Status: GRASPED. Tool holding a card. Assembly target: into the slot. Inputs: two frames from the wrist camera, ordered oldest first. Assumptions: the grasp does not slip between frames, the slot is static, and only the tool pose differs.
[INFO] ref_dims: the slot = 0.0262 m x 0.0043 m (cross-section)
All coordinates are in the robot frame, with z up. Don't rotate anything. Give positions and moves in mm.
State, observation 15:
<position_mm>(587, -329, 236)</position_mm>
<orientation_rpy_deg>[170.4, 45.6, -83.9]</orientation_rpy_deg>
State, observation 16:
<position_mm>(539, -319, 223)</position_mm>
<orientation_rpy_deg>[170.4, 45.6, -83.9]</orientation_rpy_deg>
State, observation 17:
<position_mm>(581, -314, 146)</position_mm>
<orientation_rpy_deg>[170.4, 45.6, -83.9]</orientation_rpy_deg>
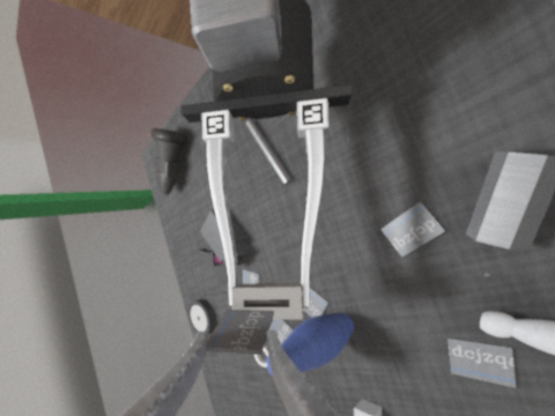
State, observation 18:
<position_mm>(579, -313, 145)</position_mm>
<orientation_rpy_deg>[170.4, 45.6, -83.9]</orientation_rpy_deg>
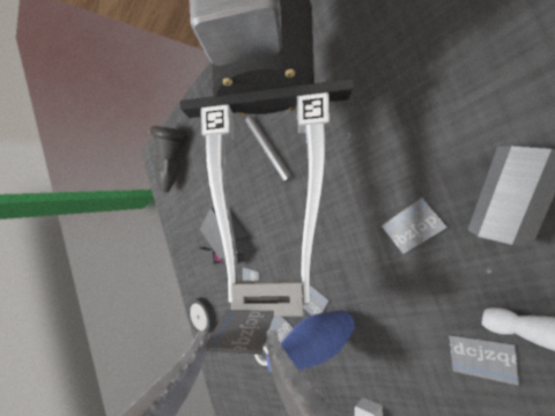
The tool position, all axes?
(579, -313, 145)
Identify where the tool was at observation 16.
(539, -319, 223)
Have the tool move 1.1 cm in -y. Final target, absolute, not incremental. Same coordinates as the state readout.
(579, -324, 145)
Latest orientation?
[170.4, 45.6, -83.9]
